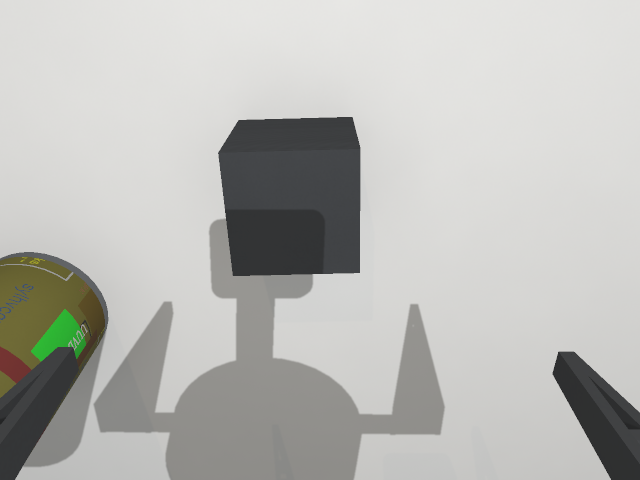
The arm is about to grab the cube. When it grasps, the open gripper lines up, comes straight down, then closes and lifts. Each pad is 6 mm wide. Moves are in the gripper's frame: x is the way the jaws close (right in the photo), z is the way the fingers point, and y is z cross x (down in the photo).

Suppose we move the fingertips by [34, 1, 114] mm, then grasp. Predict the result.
A finger hits the cube on the way in.

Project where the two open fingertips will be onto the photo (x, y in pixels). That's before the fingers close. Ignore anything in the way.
[274, 184] and [523, 187]

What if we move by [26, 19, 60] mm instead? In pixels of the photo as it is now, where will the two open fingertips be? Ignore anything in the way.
[238, 289] and [545, 292]

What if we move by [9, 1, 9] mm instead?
[131, 338] and [575, 342]

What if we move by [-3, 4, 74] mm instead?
[160, 230] and [457, 233]

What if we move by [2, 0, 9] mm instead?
[101, 333] and [547, 337]

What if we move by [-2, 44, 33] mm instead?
[143, 401] and [477, 404]

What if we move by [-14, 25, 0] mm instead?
[39, 440] and [476, 443]

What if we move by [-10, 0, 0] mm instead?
[30, 358] and [510, 362]
